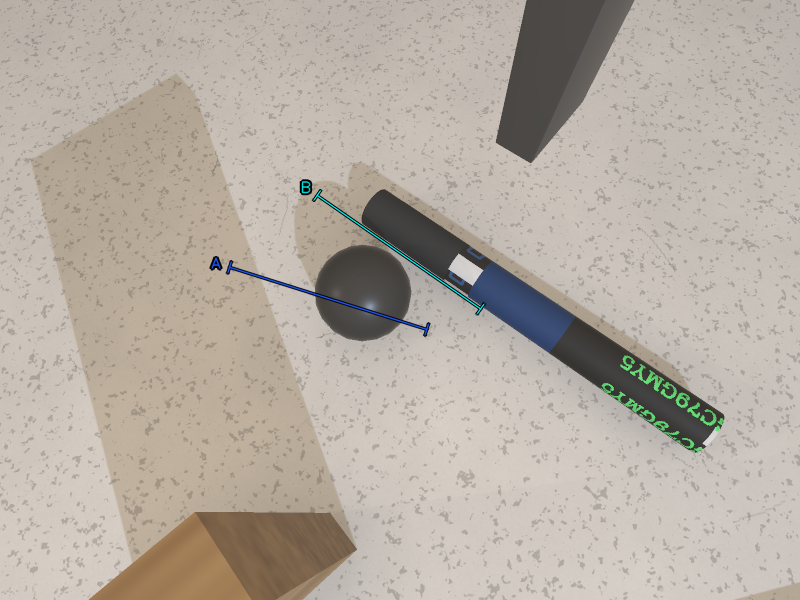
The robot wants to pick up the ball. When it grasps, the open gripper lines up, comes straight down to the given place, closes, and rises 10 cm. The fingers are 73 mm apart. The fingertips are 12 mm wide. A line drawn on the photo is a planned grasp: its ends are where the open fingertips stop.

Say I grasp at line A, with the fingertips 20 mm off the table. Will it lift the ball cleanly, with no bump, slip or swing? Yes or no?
Yes
